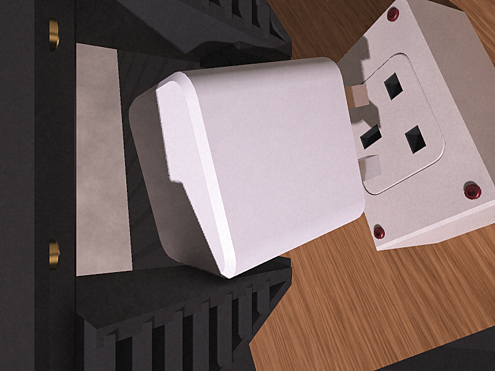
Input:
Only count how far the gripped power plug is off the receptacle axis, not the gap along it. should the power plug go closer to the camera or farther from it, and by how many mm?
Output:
farther from the camera, 4 mm

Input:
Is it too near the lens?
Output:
Yes

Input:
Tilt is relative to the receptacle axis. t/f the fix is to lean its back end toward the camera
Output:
false

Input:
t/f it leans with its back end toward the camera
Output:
true

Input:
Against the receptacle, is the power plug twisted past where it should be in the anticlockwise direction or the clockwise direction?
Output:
clockwise

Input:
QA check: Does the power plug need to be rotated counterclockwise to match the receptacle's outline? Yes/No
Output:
Yes

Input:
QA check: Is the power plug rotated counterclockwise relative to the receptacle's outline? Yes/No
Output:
No

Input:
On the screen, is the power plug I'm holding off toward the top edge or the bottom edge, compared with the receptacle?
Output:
bottom

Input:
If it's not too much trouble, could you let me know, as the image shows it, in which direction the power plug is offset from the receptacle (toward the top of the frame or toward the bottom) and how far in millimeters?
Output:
Toward the bottom of the frame, 4 mm

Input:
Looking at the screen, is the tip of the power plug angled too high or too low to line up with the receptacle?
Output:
Too high
